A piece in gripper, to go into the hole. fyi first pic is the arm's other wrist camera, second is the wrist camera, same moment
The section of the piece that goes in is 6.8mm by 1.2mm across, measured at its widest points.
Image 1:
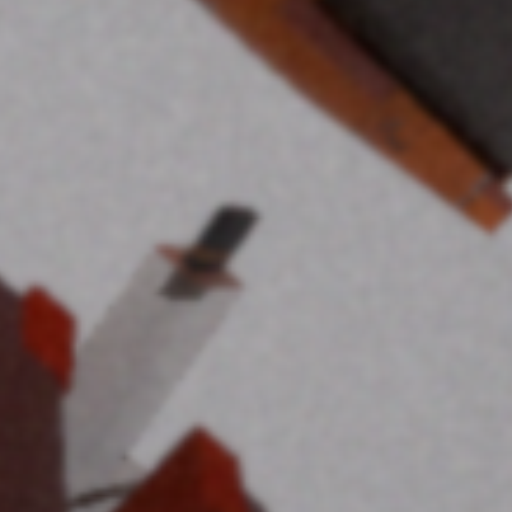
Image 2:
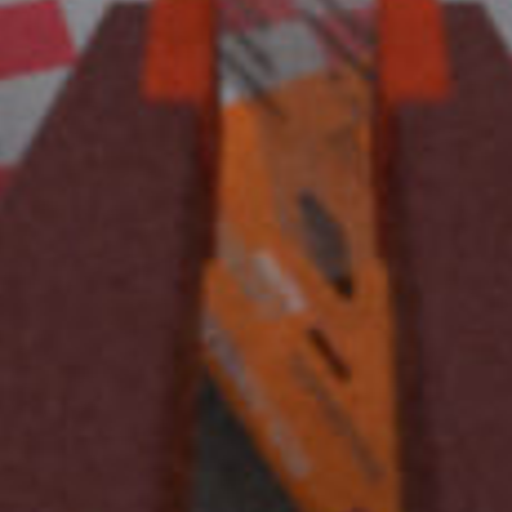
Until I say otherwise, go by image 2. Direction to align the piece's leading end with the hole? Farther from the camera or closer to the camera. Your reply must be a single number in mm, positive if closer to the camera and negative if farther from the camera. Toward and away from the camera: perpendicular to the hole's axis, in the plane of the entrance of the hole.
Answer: 0.0
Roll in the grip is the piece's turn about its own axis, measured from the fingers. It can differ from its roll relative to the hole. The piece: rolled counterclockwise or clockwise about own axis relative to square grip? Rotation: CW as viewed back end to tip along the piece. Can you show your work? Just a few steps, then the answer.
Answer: Across its tip, its midline runs from x=327, y=281 to x=337, y=275
Square in the fingers, that would run from x=326, y=278 to x=338, y=277
So it's rolled about 29° counterclockwise
So: Counterclockwise
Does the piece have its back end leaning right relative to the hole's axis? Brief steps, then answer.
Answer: Tip at x=332, y=278
30 mm back along its center line: x=289, y=30
If it were straight, that would be at x=344, y=33
The difference has a component of 55.6 px left
At about 12.19 px/mm, that's 55.6 / 12.19 = 4.6 mm
Its back end leans asin(4.6 / 30) = 9° that way, so its tip points right
So: No
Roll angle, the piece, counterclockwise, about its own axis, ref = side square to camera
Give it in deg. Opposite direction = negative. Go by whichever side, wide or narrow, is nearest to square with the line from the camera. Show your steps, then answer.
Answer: Across its tip, its midline runs from x=327, y=281 to x=337, y=275
Square to the camera, that would run from x=326, y=279 to x=338, y=277
So it's rolled about 23° counterclockwise
So: 23
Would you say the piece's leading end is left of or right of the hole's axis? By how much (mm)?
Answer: 0.0 mm
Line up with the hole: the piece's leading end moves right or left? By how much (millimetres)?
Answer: 0.0 mm
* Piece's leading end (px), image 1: x=242, y=209
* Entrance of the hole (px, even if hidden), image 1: x=341, y=107
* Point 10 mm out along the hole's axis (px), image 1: x=253, y=198
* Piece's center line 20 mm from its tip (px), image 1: x=101, y=405
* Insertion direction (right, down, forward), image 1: [0.67, -0.73, -0.14]
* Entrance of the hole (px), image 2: x=328, y=354
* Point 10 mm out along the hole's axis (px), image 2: x=332, y=287
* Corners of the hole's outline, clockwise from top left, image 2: x=303, y=332, x=317, y=325, x=355, y=377, x=340, y=383
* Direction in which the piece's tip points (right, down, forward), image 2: [0.13, 0.78, 0.61]
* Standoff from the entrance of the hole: 11.3 mm
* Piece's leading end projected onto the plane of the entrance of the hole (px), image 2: x=328, y=354
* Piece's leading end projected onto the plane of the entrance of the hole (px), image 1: x=341, y=107
